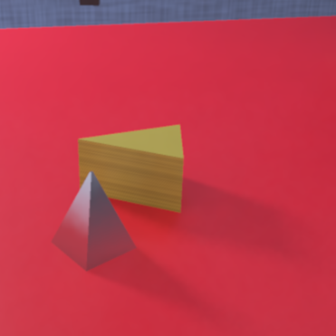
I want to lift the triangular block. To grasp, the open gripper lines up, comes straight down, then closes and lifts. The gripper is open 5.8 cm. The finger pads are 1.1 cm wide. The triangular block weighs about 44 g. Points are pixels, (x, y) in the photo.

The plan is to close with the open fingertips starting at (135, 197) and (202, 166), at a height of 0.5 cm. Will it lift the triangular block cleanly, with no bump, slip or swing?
No
